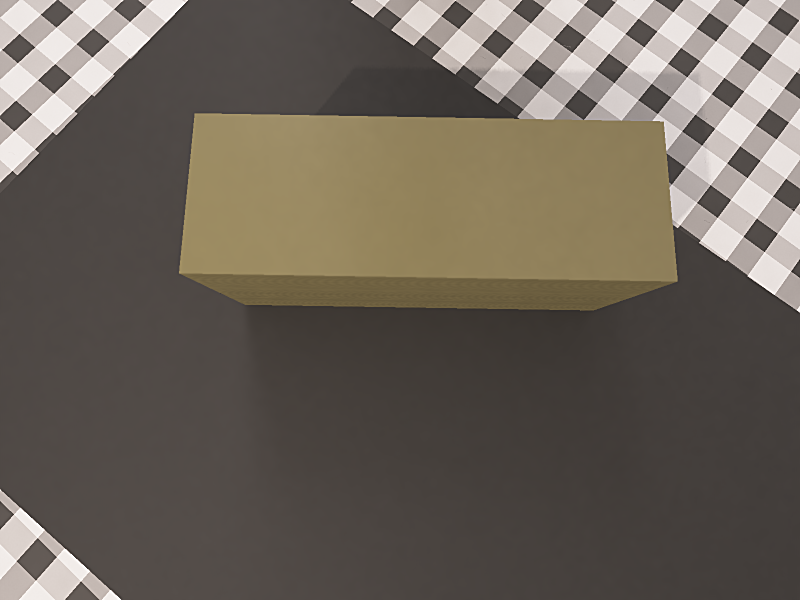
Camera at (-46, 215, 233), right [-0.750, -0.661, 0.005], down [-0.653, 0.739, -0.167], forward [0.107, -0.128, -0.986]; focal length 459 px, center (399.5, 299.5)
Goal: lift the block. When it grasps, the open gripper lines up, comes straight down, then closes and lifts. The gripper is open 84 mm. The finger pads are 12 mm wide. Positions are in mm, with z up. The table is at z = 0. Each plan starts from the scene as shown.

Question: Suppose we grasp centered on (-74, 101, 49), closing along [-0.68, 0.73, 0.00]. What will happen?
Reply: It swings in the fingers, since they grip too far from its center of mass.

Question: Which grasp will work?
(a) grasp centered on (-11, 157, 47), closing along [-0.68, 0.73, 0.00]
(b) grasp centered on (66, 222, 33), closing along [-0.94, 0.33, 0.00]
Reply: (a)

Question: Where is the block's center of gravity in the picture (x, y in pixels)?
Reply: (423, 226)

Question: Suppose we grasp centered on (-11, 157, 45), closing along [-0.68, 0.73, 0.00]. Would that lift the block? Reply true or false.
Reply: true

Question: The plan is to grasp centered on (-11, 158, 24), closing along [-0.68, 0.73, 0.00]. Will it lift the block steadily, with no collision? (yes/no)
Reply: yes

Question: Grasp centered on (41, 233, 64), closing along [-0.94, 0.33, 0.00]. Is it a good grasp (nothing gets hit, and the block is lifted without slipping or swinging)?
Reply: No
